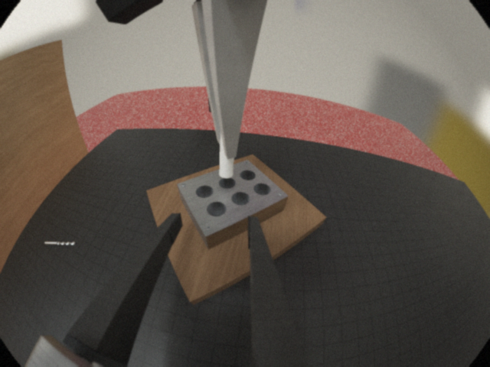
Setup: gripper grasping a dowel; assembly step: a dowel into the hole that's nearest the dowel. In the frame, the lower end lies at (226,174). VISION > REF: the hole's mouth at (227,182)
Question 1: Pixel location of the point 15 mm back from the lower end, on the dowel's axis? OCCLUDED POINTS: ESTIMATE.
(226,160)
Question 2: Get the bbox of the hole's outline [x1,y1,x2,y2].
[218, 177, 235, 188]
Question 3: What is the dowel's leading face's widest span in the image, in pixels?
13 px
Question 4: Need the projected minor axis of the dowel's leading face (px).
7 px
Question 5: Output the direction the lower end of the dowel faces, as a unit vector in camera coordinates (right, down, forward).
[-0.09, 0.84, 0.54]
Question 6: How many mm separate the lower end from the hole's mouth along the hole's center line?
8.0 mm
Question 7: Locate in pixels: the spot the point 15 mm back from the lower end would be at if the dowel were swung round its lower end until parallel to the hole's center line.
(226,161)
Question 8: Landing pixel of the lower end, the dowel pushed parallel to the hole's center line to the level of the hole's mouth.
(226,180)
